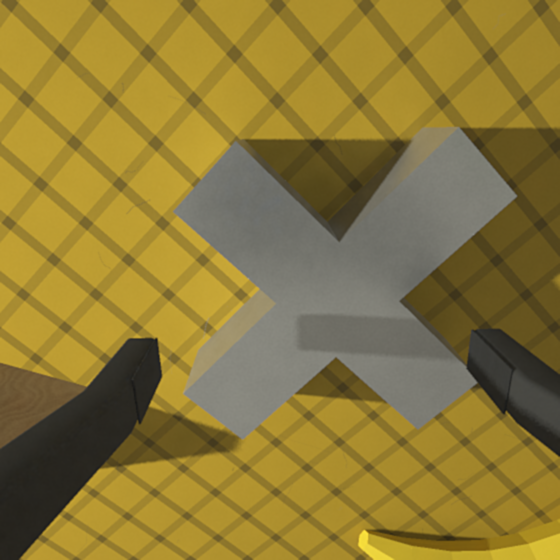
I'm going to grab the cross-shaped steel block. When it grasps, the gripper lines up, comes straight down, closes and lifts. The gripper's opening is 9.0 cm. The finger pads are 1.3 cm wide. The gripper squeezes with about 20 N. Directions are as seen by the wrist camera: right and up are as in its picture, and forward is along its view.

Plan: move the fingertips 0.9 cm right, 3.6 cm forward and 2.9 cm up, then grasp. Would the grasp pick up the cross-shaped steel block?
Yes
